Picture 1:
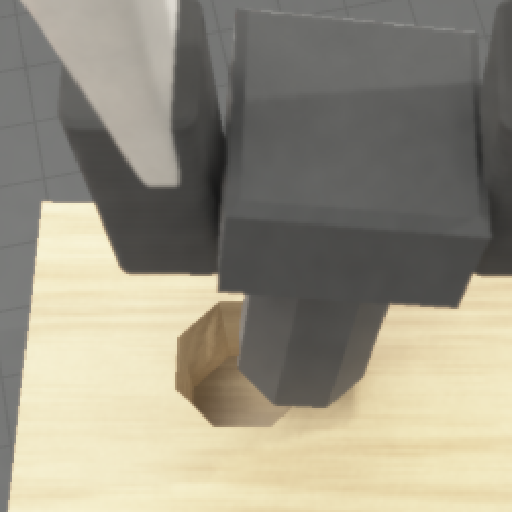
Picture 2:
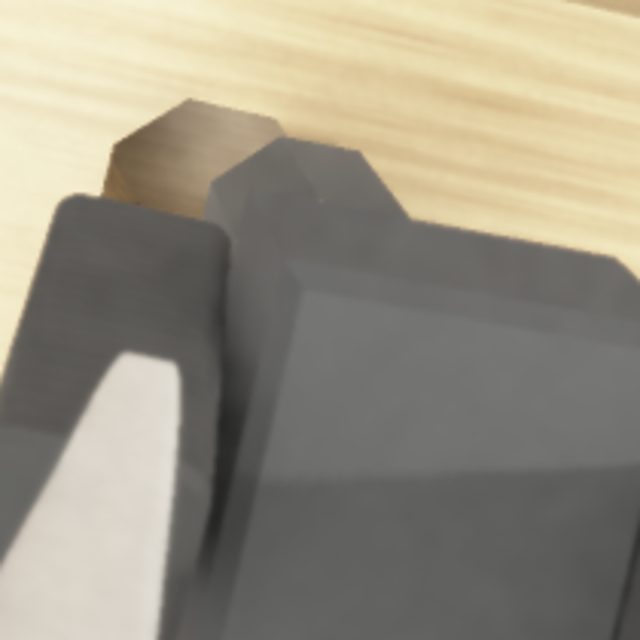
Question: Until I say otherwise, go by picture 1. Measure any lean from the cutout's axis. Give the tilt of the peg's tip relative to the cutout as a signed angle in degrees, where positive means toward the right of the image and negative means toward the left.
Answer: -9°
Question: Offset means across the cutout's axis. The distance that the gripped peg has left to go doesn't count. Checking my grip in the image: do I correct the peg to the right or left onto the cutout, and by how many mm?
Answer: Left, 6.2 mm
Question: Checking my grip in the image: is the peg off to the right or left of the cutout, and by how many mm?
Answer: Right, 6.2 mm
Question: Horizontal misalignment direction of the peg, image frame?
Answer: right
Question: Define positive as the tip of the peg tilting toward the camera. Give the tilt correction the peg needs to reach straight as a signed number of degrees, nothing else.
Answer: -3
